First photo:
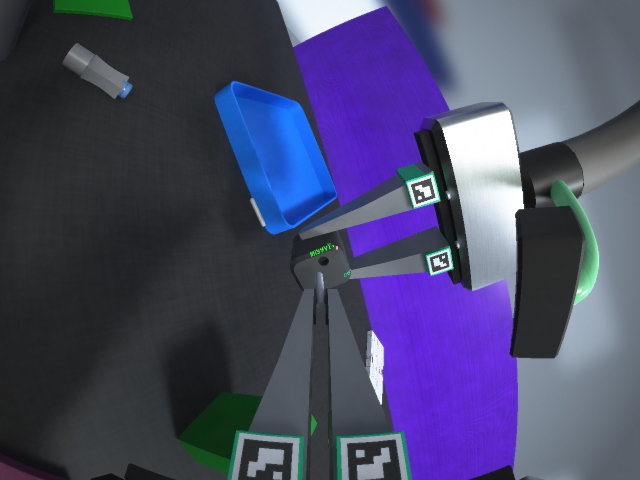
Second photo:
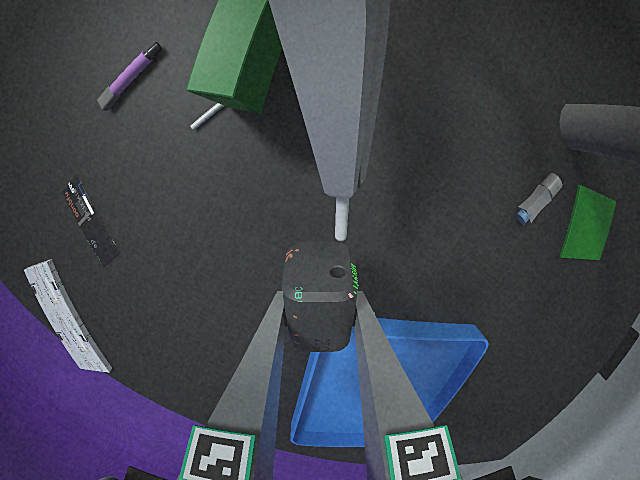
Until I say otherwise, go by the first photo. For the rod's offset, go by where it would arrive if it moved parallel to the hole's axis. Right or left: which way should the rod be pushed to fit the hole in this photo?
It should be pushed to the right.

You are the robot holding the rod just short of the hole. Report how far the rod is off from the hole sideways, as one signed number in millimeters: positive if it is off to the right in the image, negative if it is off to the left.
-3.1 mm
